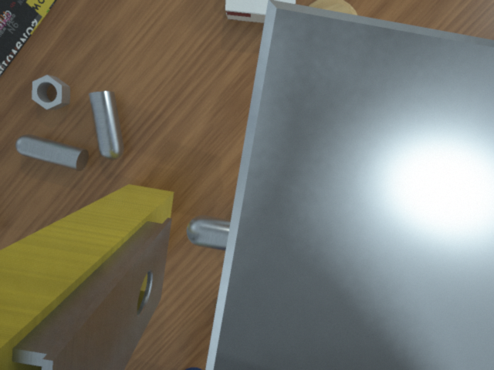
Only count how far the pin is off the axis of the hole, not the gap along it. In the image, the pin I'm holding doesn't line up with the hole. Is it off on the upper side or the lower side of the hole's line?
upper
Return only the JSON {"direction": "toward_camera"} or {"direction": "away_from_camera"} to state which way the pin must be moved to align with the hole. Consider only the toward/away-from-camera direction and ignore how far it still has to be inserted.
{"direction": "toward_camera"}
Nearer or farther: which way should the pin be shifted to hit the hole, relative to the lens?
Nearer
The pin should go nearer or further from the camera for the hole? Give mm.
Nearer, 3 mm.
